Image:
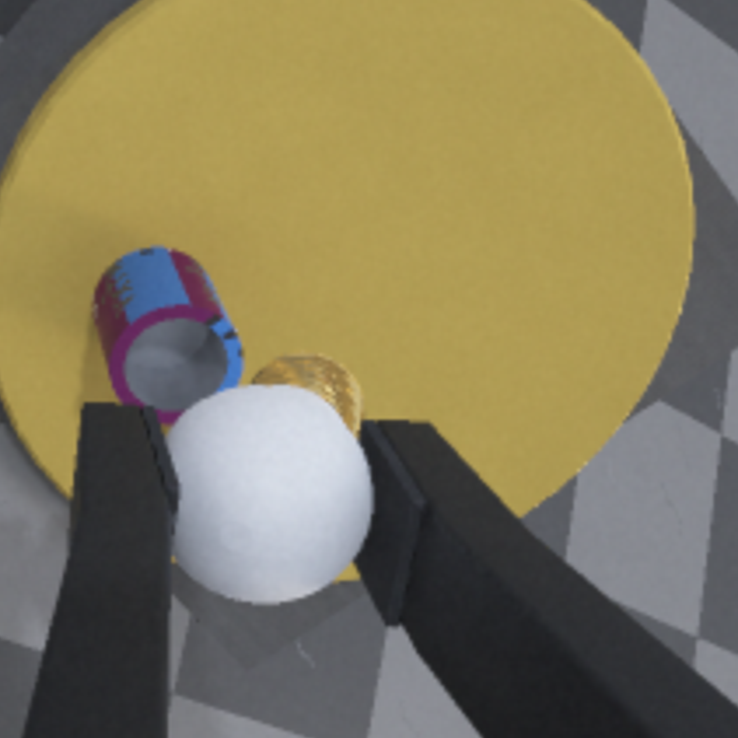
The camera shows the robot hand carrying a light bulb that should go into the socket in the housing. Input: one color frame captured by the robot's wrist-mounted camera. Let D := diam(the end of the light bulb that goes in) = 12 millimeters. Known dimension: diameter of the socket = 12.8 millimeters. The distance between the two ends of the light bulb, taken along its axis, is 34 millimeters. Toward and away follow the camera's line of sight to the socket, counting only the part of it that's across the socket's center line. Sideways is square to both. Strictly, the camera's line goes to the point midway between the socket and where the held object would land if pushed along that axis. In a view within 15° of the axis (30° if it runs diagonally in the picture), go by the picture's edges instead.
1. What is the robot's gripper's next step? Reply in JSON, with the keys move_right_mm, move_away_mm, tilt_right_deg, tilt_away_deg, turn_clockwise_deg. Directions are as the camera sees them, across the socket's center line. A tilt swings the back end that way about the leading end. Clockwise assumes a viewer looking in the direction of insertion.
{"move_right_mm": -11.5, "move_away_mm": 3.8, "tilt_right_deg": 19, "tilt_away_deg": 17, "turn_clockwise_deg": 0}

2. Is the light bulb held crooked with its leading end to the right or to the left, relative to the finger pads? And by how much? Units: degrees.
24° right

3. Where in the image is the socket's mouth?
(176, 365)

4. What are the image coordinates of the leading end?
(307, 403)

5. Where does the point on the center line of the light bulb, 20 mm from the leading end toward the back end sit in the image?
(269, 474)

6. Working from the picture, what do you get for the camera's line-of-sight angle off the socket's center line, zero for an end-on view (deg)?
28

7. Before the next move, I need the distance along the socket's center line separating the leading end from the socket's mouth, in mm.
25.7

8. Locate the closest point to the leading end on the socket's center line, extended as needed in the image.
(216, 473)

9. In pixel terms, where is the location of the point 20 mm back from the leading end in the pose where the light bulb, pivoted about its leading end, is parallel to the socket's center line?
(362, 507)

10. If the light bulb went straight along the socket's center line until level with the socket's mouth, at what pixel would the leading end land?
(253, 302)

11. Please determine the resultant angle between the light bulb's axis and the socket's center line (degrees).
25
